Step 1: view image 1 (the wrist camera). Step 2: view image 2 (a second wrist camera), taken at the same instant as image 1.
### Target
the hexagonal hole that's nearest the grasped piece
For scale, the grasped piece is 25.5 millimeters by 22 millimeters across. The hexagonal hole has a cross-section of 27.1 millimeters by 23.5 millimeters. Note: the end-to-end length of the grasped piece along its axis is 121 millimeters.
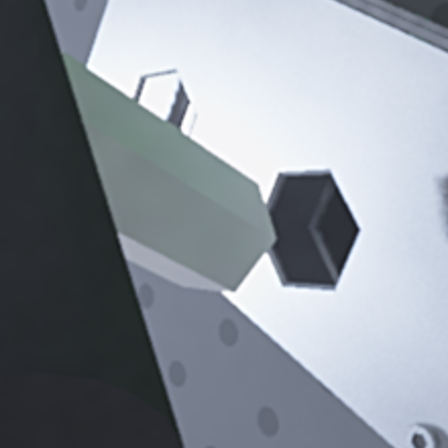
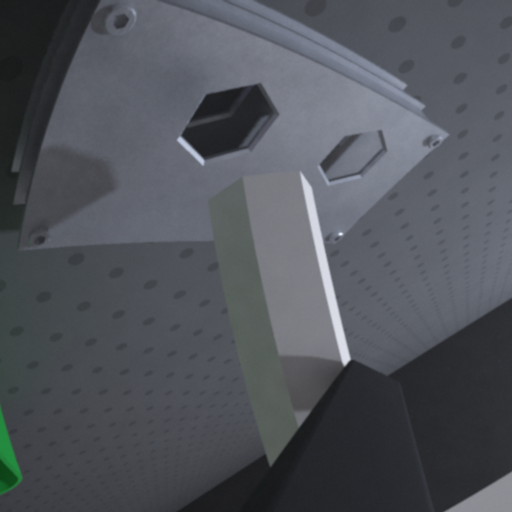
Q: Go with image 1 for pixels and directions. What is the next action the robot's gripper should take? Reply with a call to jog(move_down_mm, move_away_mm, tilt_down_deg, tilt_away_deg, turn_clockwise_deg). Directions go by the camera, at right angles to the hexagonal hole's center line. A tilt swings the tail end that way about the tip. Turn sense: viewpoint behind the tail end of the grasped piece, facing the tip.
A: jog(-0.9, 1.4, 19, 11, -1)
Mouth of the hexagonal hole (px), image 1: [305, 229]
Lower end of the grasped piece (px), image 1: [220, 234]
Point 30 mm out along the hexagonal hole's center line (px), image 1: [204, 230]
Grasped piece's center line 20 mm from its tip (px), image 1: [160, 200]
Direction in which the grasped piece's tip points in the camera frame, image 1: [0.64, 0.43, 0.64]
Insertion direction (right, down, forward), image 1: [0.80, 0.09, 0.59]
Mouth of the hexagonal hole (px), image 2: [229, 125]
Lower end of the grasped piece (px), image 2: [261, 193]
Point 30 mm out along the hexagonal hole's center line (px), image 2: [271, 202]
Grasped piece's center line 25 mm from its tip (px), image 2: [281, 295]
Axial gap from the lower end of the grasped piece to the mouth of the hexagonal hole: 27 mm
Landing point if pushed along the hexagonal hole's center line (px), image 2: [224, 124]
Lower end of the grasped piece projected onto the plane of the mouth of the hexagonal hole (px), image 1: [311, 233]
